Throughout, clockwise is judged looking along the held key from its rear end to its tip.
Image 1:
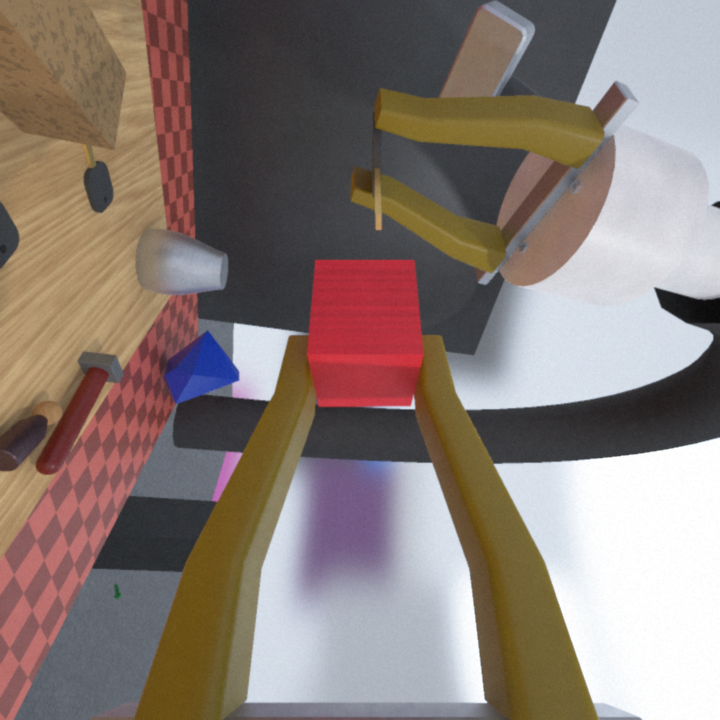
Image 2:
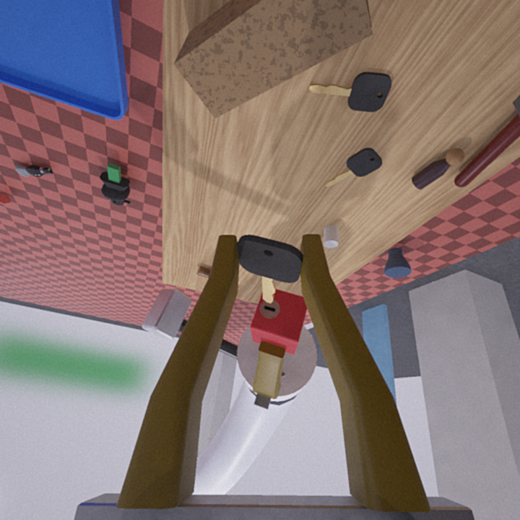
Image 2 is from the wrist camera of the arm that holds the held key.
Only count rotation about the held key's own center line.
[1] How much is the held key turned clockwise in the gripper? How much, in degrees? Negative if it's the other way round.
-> 18
